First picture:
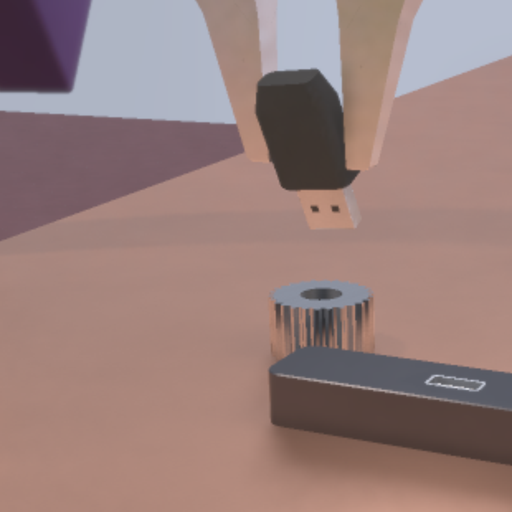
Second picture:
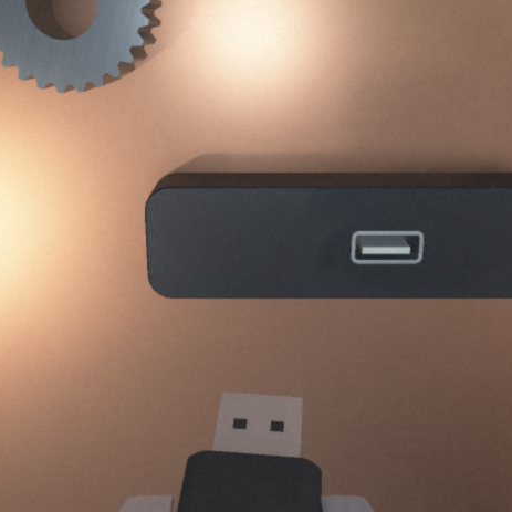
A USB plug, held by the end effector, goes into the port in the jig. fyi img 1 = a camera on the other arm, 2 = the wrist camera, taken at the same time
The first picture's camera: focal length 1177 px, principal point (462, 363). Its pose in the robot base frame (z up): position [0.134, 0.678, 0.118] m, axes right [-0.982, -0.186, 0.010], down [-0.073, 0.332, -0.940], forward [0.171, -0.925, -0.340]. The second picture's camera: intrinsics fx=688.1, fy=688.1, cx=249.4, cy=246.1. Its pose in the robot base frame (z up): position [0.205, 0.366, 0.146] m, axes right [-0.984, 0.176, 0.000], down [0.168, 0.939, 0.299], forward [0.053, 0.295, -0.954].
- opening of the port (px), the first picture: (455, 383)
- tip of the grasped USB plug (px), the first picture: (335, 224)
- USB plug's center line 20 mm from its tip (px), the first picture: (311, 148)
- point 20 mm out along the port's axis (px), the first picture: (456, 305)
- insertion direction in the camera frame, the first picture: [-0.01, 0.94, 0.34]
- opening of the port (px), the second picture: (387, 247)
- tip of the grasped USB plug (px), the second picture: (262, 403)
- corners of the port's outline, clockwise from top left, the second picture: (355, 234), (420, 234), (418, 259), (354, 259)
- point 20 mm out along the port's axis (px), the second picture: (409, 282)
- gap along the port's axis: 40.0 mm
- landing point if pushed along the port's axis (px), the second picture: (258, 302)
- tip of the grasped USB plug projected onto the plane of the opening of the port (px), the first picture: (340, 384)
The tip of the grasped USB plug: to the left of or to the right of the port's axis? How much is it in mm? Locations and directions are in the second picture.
28.0 mm left
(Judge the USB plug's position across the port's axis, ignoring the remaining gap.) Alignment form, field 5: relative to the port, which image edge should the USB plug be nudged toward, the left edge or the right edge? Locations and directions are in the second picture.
Right edge
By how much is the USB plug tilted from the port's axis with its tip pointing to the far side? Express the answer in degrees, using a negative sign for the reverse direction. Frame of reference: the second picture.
-18
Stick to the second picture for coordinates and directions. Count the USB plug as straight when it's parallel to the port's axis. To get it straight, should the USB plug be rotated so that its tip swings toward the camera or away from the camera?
Away from the camera
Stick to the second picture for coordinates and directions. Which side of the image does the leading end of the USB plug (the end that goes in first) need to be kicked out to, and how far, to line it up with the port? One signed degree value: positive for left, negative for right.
12°
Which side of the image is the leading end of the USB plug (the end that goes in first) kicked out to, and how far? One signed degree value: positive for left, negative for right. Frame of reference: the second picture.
-12°
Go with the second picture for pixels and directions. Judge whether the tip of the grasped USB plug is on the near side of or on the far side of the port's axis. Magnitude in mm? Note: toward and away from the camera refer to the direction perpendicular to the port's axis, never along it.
3.8 mm to the far side
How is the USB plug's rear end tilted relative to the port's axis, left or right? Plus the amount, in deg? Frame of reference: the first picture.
14° left
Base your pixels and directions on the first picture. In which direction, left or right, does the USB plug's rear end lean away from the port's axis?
left
